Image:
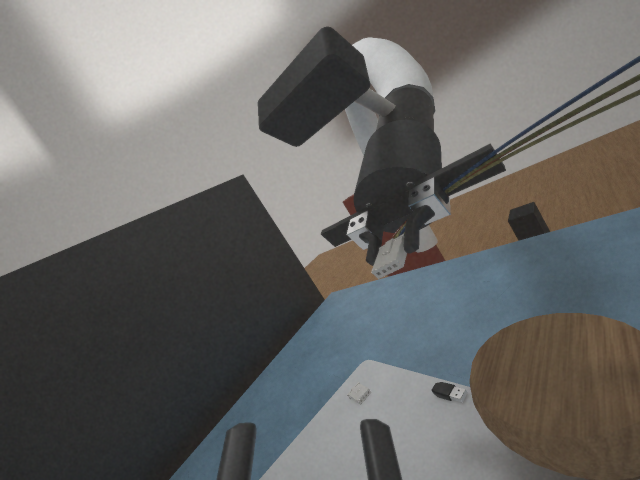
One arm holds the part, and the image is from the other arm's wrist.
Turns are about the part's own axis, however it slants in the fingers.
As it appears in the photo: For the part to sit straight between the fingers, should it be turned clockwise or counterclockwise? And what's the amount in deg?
Clockwise, 8°
